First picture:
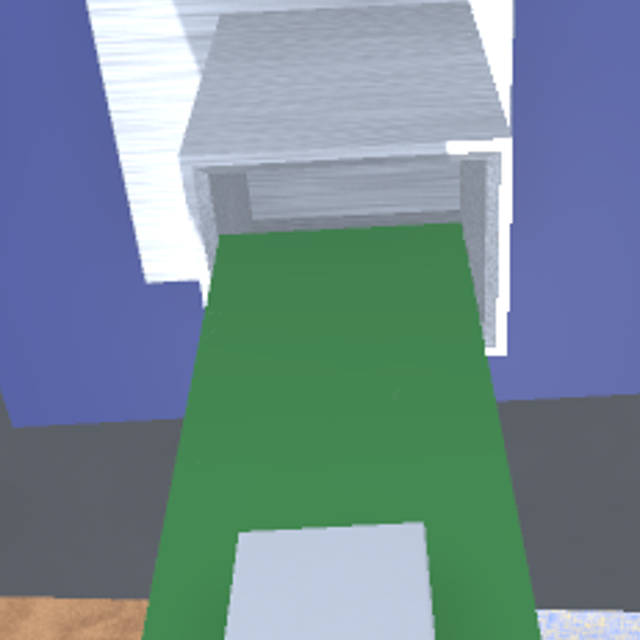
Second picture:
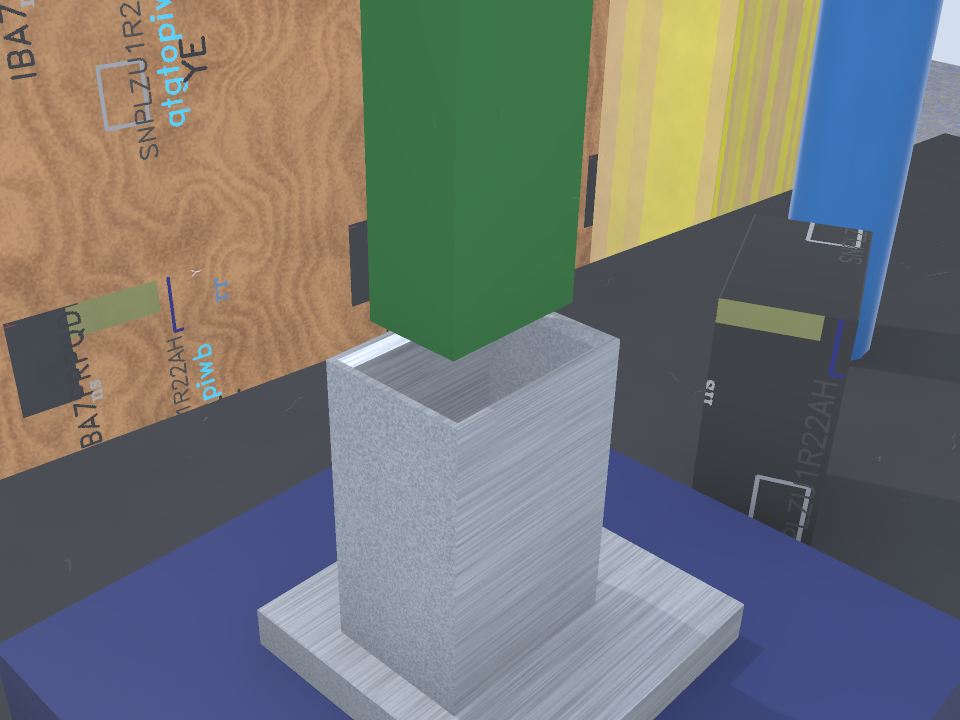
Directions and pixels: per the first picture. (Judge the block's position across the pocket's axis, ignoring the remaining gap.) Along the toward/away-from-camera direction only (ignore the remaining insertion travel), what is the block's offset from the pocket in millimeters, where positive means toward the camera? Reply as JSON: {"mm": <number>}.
{"mm": -2.4}

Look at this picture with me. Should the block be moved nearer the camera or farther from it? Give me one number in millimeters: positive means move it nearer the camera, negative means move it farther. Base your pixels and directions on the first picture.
+2.4 mm

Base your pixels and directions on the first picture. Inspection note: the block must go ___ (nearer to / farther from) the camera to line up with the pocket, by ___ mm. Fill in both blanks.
Nearer to, 2.4 mm

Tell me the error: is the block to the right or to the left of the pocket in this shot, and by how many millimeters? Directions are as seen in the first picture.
To the left, 1.3 millimeters

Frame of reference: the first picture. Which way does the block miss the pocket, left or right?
left

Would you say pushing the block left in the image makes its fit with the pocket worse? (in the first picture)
Yes
